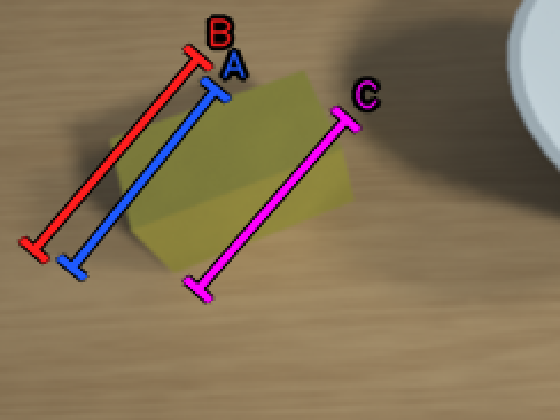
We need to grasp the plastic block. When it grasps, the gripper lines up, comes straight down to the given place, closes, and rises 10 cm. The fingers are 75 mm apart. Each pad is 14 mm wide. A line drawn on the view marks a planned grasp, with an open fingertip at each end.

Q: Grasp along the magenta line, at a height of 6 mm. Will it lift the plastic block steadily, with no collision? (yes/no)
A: no
